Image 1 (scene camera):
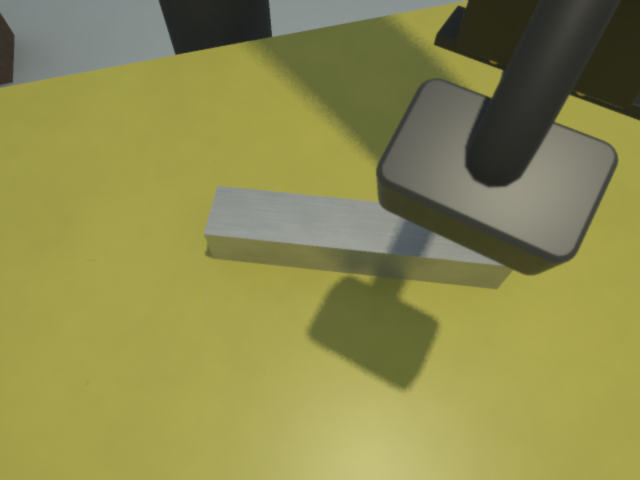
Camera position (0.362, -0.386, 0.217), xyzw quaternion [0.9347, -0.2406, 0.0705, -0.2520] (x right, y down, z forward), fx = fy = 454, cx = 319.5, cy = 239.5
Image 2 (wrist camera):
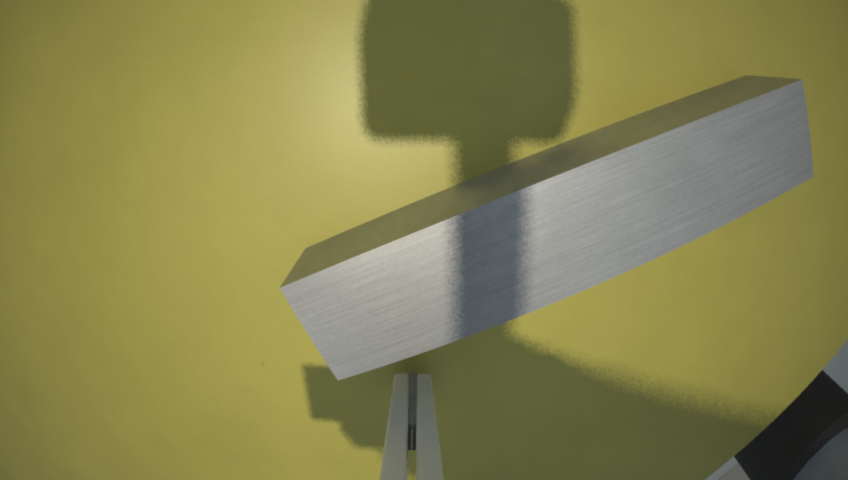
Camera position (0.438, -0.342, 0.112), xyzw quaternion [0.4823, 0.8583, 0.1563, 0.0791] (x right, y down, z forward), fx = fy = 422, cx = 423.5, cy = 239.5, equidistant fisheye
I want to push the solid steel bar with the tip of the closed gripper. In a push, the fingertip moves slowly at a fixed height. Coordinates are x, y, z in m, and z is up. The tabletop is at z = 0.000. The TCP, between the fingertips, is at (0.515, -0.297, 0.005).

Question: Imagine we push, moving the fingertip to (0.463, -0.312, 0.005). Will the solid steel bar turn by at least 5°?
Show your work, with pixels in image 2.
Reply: The push goes from (412, 385) to (463, 231).
In image 2, it goes mostly up.
The center of mass is at (582, 208). Projected to the push's height, it's at (572, 199).
The push's line passes left of the center of mass.
Pushing up, left of the center of mass, turns it clockwise.
Answer: Yes
